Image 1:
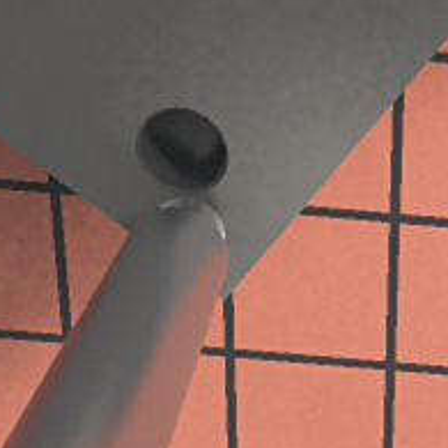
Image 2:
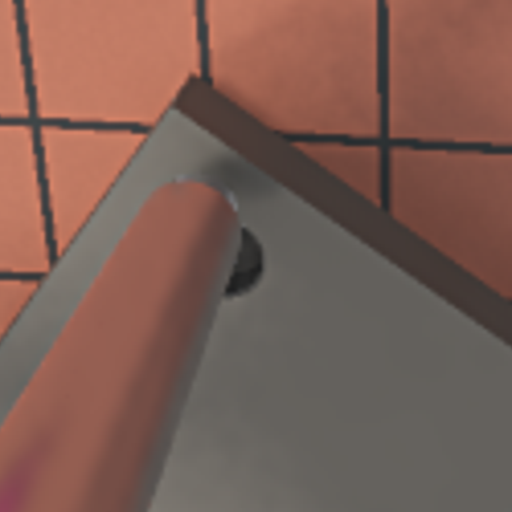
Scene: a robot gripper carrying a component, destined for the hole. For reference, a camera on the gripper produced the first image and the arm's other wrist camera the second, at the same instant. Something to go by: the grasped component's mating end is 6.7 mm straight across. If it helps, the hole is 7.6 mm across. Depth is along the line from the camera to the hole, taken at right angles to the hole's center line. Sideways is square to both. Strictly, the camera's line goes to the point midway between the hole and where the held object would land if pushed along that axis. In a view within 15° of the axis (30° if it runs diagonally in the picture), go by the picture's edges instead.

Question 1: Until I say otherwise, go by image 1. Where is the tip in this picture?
(188, 230)
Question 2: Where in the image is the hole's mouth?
(182, 151)
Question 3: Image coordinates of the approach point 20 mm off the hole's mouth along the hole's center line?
(134, 246)
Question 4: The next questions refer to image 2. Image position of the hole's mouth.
(221, 258)
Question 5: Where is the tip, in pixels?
(201, 206)
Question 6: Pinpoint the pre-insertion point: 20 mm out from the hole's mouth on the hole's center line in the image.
(176, 361)
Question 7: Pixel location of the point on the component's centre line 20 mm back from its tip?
(154, 305)
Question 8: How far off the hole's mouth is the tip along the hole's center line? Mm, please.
3 mm
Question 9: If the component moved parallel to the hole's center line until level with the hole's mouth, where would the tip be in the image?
(207, 194)
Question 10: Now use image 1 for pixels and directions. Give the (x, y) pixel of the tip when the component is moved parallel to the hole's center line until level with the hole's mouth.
(194, 218)
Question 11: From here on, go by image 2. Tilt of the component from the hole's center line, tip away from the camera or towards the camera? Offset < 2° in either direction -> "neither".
neither
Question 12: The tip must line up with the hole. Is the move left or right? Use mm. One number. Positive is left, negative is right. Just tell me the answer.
-3
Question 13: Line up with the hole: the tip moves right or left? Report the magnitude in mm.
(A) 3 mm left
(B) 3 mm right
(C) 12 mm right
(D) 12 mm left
B
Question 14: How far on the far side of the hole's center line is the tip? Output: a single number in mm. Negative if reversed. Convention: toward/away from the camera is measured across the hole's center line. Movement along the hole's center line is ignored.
-5
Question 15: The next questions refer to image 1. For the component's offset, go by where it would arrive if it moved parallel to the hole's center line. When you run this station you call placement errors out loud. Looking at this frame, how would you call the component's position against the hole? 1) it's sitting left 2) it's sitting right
2
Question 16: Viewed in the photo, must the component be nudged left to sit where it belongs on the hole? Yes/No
Yes
